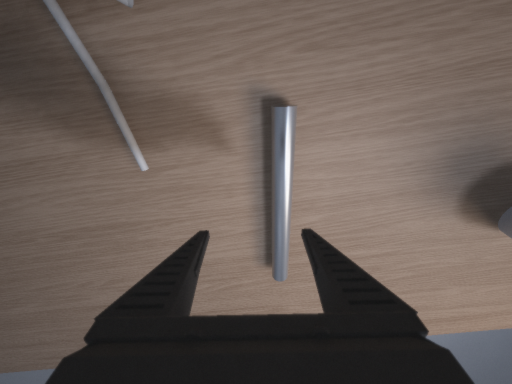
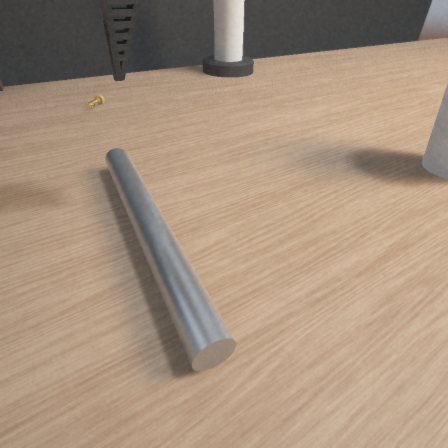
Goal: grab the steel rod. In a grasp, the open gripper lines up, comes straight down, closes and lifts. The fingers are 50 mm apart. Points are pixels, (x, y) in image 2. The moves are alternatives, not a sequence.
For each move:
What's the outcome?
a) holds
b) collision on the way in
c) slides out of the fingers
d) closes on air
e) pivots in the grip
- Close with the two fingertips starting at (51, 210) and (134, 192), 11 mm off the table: b
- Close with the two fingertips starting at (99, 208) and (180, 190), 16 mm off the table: c
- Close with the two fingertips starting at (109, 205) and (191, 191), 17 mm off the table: c
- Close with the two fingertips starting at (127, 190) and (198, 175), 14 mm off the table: b
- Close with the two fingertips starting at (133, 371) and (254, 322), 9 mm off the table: e
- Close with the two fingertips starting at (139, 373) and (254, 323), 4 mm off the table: e
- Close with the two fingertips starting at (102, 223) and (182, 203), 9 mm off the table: a
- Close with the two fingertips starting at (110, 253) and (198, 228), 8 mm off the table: a
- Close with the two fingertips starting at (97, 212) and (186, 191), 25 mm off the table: d
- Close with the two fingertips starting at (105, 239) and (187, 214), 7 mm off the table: a
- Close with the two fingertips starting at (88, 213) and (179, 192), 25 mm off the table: d
